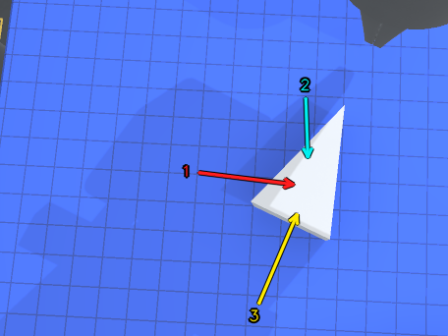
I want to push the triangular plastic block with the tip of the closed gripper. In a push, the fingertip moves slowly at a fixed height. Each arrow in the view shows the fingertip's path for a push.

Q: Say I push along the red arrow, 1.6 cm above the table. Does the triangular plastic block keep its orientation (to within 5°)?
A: No
